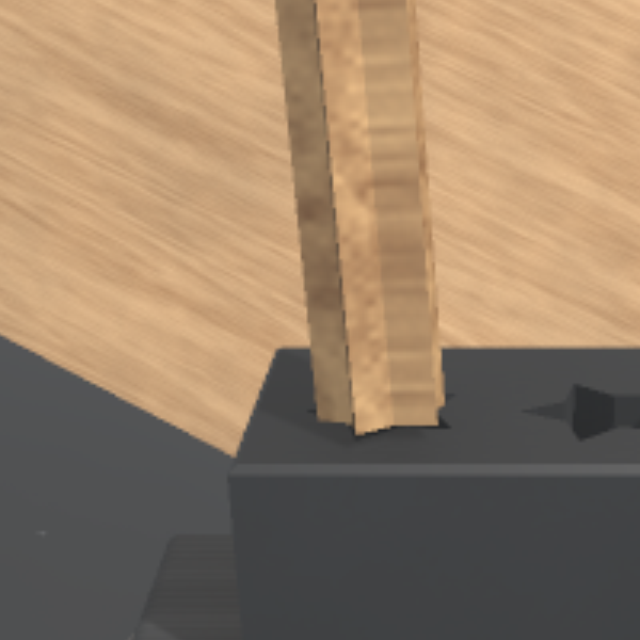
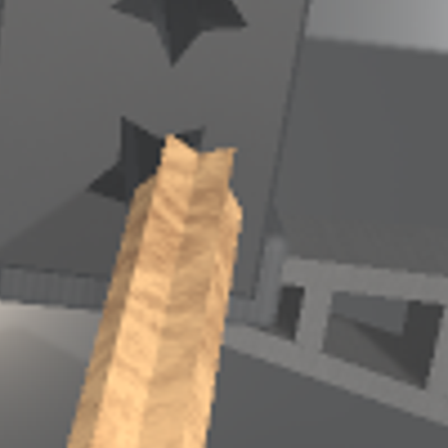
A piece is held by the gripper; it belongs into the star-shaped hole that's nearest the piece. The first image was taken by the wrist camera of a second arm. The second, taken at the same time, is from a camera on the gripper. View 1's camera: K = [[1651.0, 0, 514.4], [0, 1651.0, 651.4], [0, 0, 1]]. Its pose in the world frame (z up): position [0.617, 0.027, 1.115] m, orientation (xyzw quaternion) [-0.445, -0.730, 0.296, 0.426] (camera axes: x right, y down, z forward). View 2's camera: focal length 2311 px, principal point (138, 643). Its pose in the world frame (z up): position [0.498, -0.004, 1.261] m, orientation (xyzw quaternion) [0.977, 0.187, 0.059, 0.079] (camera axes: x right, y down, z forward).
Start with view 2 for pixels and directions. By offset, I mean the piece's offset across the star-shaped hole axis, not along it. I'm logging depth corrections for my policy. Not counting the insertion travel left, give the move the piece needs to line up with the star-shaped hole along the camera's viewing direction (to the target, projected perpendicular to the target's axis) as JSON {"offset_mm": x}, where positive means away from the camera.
{"offset_mm": -0.7}

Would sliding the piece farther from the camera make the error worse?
Yes

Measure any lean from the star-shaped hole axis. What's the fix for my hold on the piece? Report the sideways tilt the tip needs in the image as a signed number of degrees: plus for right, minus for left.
-7.5°

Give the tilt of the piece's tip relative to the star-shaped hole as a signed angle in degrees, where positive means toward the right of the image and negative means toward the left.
+7.5°

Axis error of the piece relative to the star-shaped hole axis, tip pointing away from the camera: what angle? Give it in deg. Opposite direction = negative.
-1.2

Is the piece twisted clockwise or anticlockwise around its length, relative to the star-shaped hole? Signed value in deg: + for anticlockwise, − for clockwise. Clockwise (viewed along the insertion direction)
-2.2

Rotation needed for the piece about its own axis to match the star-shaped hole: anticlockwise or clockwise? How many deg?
2.2° anticlockwise
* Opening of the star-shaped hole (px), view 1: (387, 411)
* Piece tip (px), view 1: (386, 417)
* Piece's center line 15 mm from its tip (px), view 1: (365, 184)
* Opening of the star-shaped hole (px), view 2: (154, 177)
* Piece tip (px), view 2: (192, 183)
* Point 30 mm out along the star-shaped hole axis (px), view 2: (169, 325)
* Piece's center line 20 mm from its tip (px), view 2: (170, 287)
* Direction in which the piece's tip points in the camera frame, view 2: [0.10, -0.54, 0.83]
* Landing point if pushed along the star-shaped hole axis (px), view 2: (192, 180)
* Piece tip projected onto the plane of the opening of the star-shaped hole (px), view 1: (386, 427)
